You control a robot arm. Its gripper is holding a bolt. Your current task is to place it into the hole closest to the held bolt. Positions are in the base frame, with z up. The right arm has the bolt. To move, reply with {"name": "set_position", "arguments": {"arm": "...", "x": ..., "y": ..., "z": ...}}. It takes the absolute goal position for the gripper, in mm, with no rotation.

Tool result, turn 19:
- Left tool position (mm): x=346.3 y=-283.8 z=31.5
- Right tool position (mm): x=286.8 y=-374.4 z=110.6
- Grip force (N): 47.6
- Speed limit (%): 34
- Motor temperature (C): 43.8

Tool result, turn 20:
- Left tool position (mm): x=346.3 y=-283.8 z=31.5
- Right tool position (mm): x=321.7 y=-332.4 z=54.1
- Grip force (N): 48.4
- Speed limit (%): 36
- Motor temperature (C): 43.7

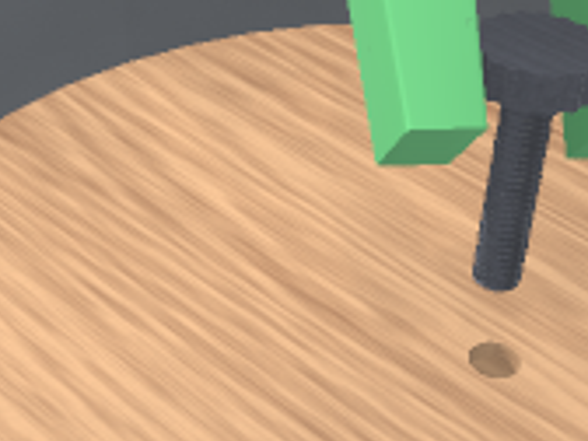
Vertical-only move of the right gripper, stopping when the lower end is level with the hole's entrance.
{"name": "set_position", "arguments": {"arm": "right", "x": 321.7, "y": -332.4, "z": 41.5}}

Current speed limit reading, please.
36%

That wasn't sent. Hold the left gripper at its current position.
{"name": "set_position", "arguments": {"arm": "left", "x": 346.3, "y": -283.8, "z": 31.5}}

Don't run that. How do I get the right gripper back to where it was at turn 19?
{"name": "set_position", "arguments": {"arm": "right", "x": 286.8, "y": -374.4, "z": 110.6}}
